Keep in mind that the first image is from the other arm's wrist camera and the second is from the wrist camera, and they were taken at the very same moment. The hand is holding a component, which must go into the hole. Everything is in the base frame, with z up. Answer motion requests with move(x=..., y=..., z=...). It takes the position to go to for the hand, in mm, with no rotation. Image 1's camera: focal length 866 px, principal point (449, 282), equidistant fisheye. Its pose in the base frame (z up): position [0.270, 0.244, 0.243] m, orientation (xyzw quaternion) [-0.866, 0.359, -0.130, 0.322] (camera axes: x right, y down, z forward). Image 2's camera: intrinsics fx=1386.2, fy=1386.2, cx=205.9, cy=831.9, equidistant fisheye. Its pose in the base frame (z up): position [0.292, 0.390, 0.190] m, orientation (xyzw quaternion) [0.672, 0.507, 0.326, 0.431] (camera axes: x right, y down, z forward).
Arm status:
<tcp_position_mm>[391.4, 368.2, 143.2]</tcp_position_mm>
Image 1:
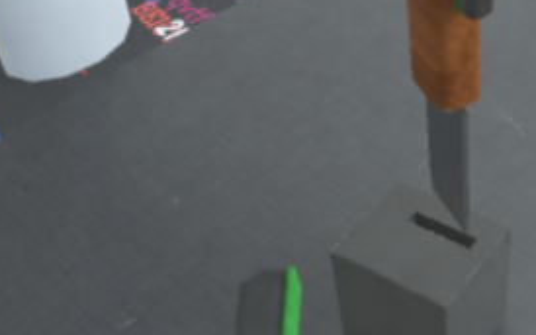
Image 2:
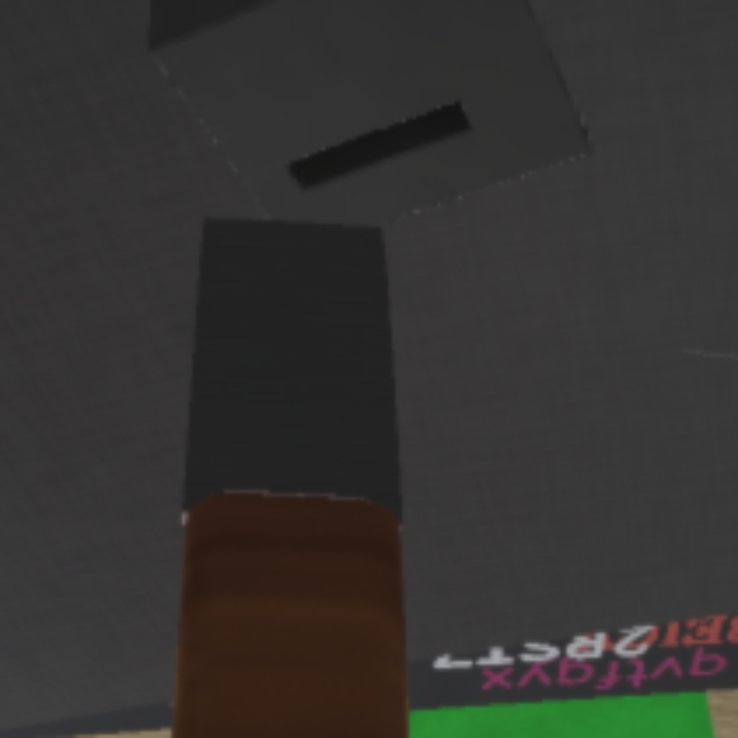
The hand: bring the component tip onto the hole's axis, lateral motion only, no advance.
move(x=397.9, y=378.6, z=143.2)
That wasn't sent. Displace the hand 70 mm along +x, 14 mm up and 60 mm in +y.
move(x=461.4, y=428.2, z=157.2)
